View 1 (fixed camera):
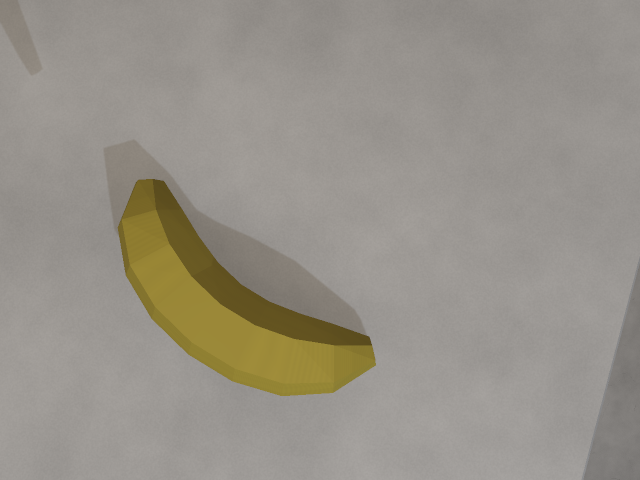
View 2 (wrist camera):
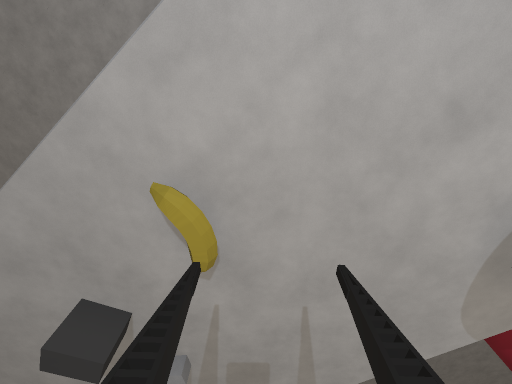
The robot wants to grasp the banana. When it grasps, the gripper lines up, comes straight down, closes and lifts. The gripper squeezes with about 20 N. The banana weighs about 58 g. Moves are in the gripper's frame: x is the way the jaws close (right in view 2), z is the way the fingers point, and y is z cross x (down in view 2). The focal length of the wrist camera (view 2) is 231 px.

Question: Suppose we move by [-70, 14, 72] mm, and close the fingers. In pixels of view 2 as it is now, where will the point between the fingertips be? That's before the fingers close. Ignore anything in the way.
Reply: [194, 224]

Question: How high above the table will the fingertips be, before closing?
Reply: 18 mm

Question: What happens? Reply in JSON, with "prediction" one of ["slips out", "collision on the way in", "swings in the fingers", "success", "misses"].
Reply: {"prediction": "slips out"}

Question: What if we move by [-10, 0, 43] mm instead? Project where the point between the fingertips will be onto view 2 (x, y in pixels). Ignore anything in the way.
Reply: [254, 230]

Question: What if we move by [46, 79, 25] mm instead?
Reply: [314, 314]

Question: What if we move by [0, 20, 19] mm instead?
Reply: [266, 269]

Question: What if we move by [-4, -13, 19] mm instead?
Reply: [262, 235]
